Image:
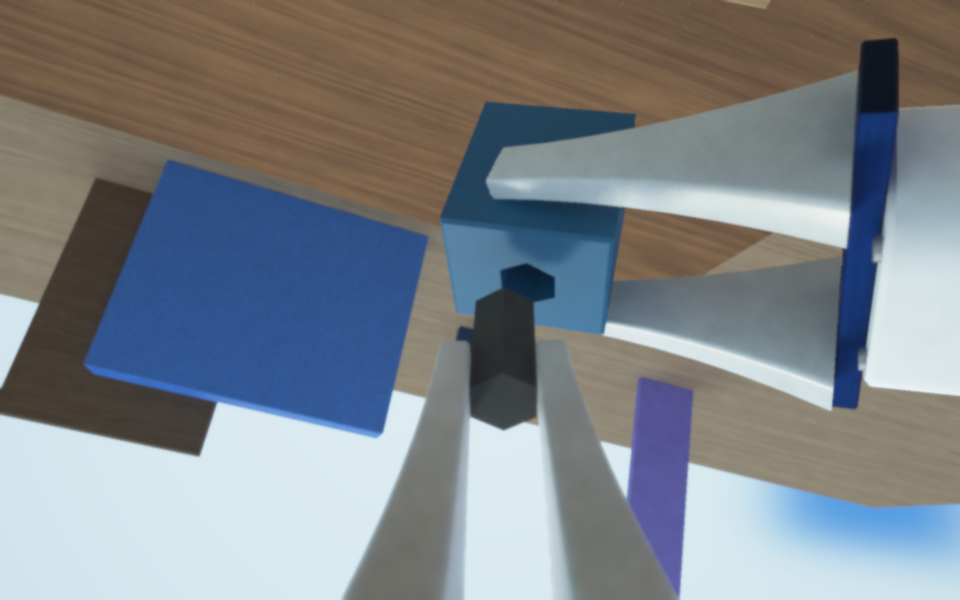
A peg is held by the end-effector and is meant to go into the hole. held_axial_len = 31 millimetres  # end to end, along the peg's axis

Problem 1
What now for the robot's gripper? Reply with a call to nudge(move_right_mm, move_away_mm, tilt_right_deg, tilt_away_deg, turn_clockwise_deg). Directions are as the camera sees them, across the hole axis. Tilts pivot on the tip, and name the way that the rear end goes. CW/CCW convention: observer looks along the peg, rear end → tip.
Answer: nudge(3.5, 2.4, -9, 20, 0)

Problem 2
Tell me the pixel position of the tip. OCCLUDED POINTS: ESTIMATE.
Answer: (504, 314)

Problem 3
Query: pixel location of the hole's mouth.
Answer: (527, 284)

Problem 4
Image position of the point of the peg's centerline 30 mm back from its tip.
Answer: (503, 400)

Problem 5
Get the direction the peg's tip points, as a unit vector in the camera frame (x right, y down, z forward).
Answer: [0.04, -0.56, 0.82]

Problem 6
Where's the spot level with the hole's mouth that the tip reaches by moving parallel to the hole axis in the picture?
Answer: (516, 274)
